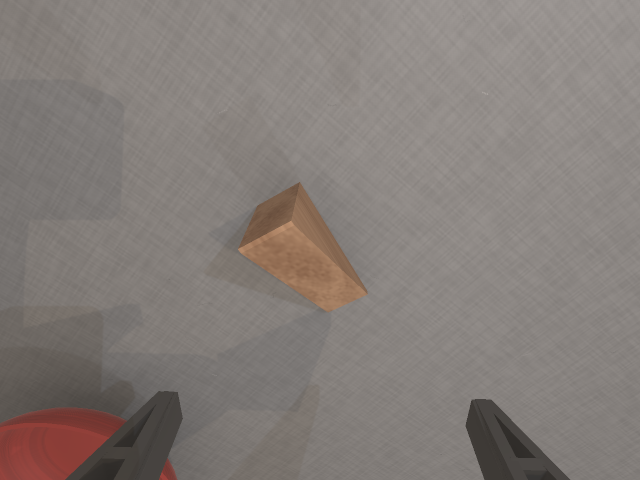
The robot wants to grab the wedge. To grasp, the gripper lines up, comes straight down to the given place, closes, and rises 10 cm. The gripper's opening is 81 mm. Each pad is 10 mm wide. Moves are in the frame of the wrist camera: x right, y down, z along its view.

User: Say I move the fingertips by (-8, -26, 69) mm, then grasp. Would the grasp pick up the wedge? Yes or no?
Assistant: No

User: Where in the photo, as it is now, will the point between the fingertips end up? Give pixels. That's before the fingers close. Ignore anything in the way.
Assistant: (303, 286)

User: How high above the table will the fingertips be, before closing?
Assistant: 18 mm

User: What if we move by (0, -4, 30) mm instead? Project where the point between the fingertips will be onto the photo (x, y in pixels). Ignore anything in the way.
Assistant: (322, 363)

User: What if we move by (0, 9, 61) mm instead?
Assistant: (322, 371)

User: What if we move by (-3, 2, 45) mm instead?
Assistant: (315, 367)

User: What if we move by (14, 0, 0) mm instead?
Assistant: (373, 408)
